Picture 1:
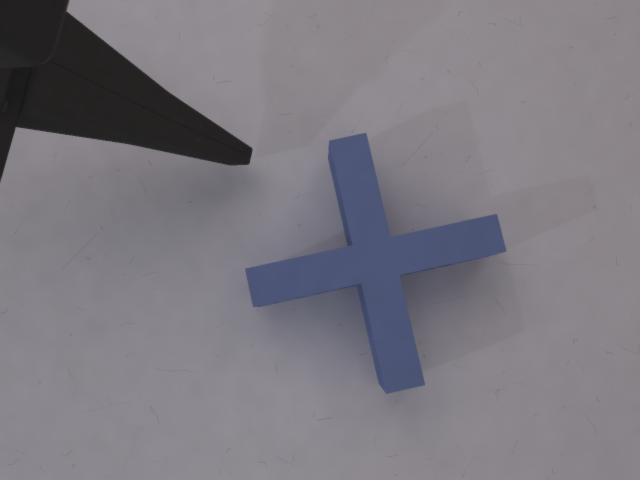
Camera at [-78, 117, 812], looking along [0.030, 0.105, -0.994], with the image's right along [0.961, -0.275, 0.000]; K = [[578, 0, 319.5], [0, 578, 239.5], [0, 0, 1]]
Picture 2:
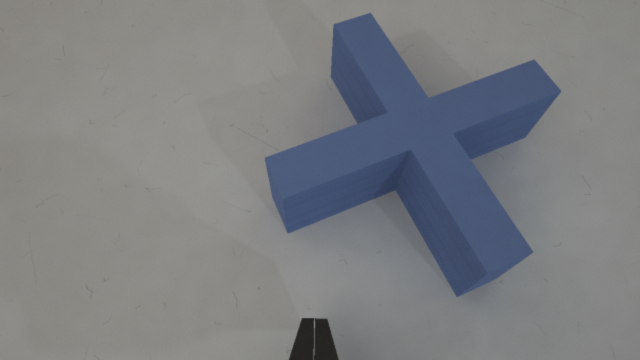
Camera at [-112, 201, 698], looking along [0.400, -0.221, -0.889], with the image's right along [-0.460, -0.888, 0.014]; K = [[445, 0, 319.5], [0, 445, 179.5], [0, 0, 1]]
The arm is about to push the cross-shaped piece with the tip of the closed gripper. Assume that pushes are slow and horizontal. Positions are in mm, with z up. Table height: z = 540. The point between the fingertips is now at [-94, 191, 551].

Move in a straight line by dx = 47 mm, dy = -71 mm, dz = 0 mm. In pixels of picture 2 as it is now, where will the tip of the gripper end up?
[420, 135]

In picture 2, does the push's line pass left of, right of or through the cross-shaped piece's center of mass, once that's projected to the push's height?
Through it

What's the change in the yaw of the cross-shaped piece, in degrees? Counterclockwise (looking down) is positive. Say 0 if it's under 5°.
0

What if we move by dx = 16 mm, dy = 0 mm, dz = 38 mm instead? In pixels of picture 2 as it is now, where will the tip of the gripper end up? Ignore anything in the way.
[285, 256]
